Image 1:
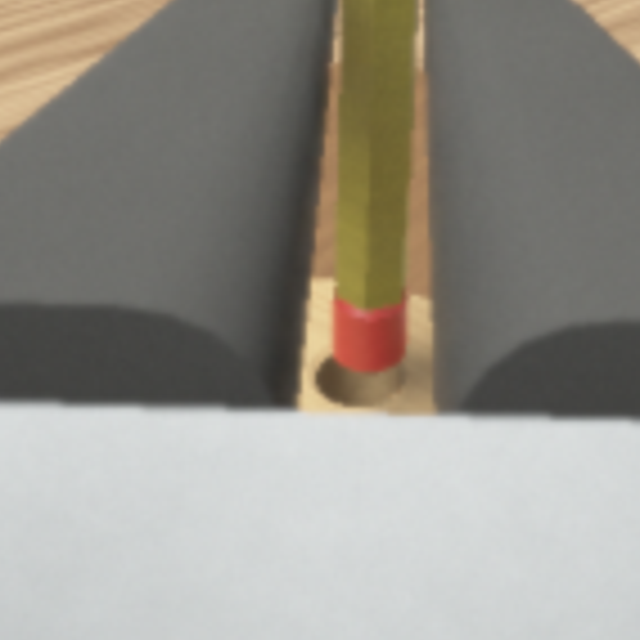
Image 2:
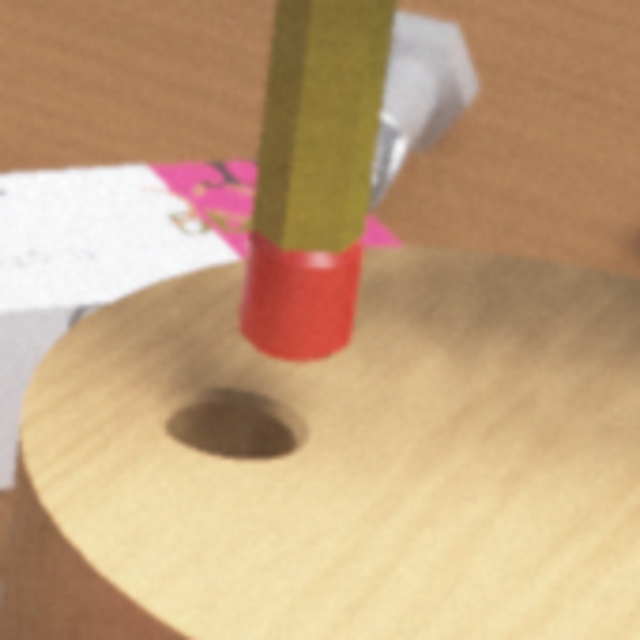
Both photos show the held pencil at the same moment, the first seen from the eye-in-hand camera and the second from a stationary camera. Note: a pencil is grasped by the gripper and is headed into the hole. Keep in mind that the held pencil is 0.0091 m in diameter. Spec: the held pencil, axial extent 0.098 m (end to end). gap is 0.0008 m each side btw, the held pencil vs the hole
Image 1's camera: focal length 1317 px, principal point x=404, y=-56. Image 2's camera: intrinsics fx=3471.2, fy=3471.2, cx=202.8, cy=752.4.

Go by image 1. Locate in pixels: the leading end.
x=368, y=353
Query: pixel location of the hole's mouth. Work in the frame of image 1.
x=357, y=371
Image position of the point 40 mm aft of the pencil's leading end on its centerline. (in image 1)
x=378, y=62
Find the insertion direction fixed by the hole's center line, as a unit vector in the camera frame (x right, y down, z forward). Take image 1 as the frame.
[-0.04, 0.91, 0.41]
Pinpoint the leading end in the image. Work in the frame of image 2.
x=293, y=341
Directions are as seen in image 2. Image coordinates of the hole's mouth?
x=232, y=423
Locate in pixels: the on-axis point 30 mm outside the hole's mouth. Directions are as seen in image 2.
x=288, y=71
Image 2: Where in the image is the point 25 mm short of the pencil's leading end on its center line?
x=331, y=45
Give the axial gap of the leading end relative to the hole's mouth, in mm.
6.8 mm
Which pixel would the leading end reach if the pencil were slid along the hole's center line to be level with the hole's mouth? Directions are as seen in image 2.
x=280, y=417
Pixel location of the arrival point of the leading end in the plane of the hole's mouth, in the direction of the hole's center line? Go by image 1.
x=367, y=396
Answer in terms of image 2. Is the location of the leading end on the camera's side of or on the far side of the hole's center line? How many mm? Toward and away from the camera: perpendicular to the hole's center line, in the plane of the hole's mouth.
far side, 2.4 mm
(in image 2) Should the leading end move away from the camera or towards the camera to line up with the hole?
towards
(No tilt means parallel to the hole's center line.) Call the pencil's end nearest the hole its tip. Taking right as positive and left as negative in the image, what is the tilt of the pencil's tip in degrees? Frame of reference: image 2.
2°
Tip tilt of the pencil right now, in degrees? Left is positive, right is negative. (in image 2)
-2°
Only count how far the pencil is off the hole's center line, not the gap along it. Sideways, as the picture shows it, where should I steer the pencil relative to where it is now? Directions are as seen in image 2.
Further left
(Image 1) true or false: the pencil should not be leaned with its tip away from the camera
false
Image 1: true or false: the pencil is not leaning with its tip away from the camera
true
